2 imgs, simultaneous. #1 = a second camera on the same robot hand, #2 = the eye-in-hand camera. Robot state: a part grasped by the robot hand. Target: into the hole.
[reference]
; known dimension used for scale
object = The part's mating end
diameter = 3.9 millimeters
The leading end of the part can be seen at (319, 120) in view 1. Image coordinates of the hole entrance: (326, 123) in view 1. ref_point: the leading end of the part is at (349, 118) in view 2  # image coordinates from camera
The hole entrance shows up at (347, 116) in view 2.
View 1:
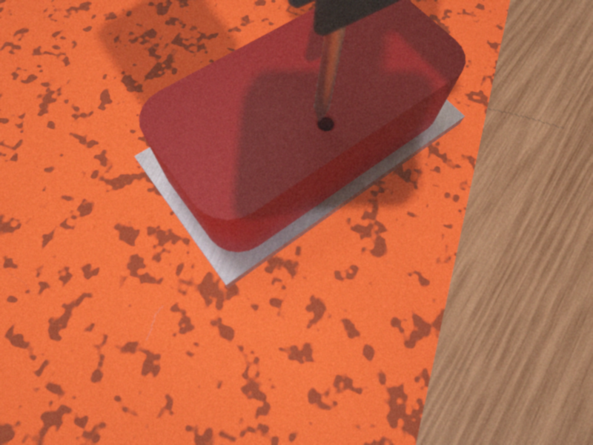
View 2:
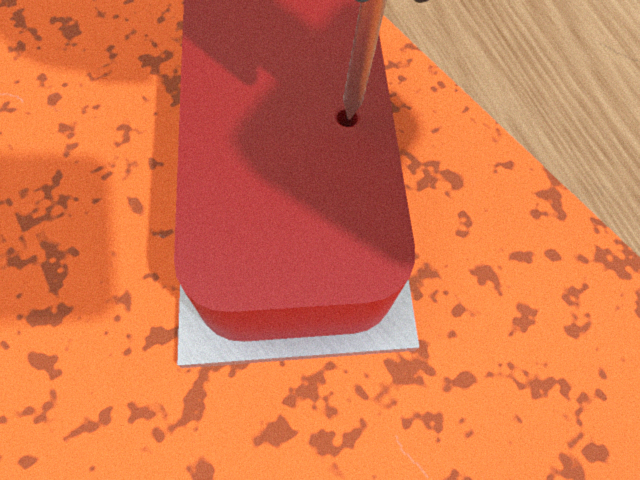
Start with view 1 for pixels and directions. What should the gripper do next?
Move the part 1.9 mm to the right and 1.6 mm away from the viewer. Then push it straight in.
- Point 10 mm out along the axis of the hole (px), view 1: (330, 98)
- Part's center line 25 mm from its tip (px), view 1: (332, 47)
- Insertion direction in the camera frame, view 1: [-0.03, 0.38, 0.92]
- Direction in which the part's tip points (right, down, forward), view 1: [-0.05, 0.36, 0.93]
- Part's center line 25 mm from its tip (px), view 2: (369, 23)
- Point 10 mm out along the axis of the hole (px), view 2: (352, 84)
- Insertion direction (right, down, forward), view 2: [-0.05, 0.41, 0.91]
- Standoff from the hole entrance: 2.7 mm
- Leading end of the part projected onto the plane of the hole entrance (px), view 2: (347, 126)
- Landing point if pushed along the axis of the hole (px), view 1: (318, 127)
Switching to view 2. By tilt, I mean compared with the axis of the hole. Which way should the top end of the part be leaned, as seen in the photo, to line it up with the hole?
Left
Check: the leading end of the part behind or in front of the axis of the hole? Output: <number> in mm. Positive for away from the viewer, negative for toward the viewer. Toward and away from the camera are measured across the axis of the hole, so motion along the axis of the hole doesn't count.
-2.4
